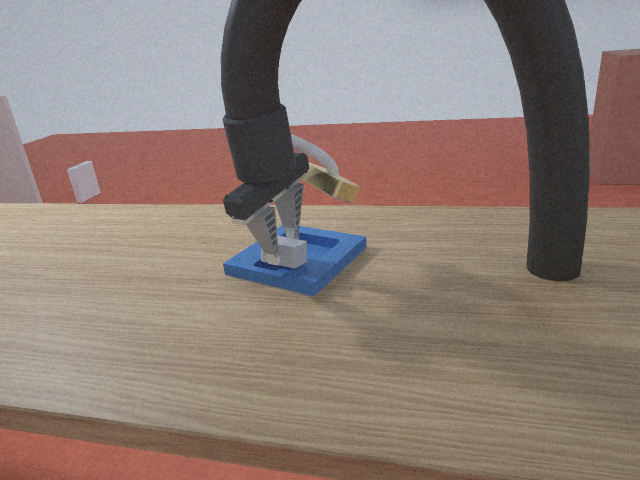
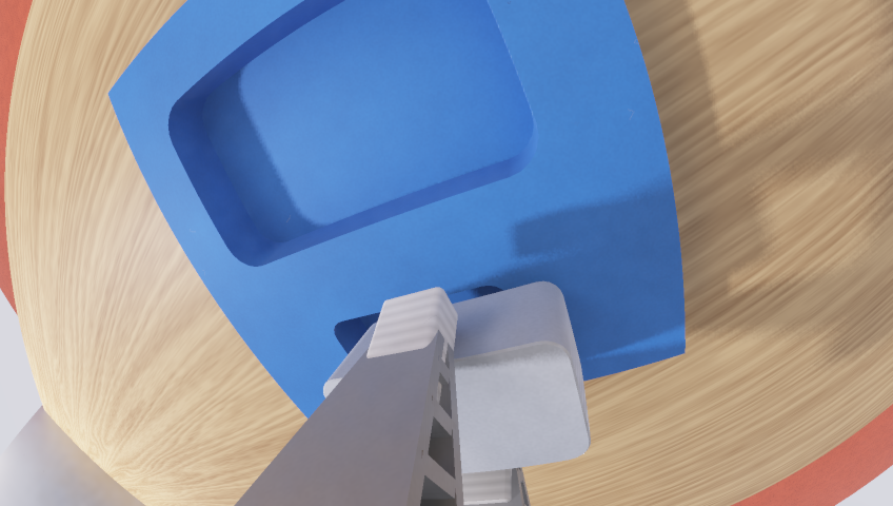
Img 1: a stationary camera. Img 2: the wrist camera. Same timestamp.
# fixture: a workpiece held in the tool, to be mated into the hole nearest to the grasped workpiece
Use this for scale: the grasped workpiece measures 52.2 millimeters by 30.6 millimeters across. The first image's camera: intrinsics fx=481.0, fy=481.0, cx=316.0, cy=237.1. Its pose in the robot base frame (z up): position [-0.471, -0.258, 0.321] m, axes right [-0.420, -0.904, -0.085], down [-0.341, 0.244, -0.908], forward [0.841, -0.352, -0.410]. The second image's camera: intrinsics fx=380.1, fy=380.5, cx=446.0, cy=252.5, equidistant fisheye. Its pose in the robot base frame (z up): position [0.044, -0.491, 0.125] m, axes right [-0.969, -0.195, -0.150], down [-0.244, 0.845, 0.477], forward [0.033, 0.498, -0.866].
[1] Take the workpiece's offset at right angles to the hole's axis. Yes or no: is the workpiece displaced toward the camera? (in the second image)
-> Yes

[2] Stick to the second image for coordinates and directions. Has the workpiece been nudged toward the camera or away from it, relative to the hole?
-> Toward it

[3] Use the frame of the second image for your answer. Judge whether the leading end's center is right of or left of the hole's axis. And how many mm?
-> Right, 11.5 mm

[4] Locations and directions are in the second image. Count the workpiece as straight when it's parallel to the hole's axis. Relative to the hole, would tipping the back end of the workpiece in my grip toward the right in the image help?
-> Yes

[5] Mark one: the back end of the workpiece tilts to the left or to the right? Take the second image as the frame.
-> left

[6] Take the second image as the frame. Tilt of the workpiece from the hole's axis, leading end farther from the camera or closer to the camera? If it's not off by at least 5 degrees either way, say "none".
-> Farther
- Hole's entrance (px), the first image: (275, 263)
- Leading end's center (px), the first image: (283, 261)
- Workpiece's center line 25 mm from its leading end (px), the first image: (283, 242)
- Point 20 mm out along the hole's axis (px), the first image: (273, 249)
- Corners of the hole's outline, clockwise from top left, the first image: (251, 265), (266, 255), (300, 262), (286, 273)
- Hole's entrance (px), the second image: (429, 348)
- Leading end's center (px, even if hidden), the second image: (472, 354)
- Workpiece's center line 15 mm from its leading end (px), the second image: (461, 391)
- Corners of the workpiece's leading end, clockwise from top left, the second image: (364, 325), (556, 277), (582, 379), (407, 410)
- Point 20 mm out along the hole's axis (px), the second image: (414, 403)
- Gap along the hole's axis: 5.8 mm
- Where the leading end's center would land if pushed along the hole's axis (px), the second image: (474, 340)
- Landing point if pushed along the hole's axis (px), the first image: (284, 265)
